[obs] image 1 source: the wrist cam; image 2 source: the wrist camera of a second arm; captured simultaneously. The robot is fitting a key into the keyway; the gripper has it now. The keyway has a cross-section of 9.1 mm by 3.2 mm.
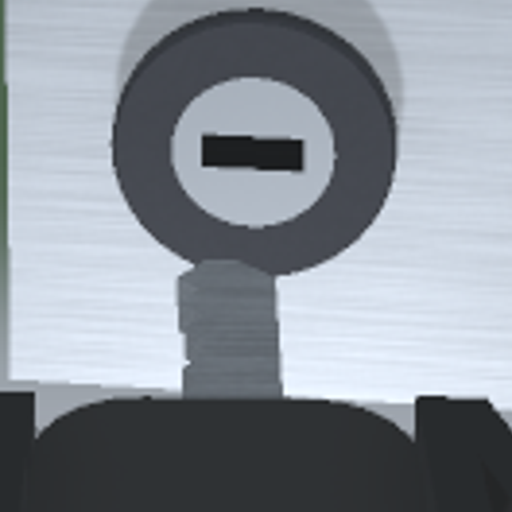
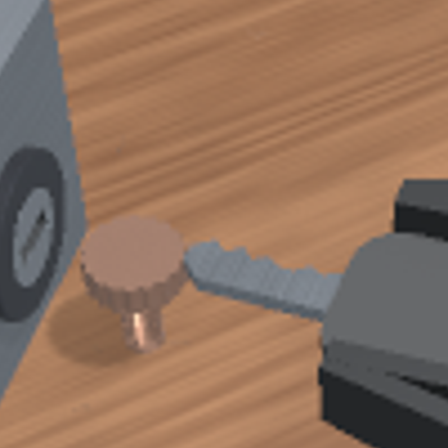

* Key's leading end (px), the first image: (221, 274)
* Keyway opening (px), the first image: (253, 152)
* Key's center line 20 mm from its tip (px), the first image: (223, 401)
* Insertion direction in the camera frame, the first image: [0.10, -0.43, 0.90]
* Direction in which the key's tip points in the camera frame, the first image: [0.02, -0.43, 0.90]
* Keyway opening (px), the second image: (33, 237)
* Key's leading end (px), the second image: (187, 257)
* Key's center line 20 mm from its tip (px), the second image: (320, 291)
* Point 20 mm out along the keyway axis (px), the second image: (165, 262)
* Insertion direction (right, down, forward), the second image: [-0.97, -0.20, 0.15]
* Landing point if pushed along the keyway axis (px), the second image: (36, 228)
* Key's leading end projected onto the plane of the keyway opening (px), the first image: (238, 157)
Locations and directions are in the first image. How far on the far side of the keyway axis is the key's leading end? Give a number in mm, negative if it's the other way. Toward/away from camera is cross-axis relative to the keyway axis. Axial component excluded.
1
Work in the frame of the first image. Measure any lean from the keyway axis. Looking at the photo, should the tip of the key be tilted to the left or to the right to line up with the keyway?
To the right.
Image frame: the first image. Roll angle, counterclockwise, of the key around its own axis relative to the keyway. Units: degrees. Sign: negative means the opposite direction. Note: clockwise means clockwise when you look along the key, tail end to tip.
1
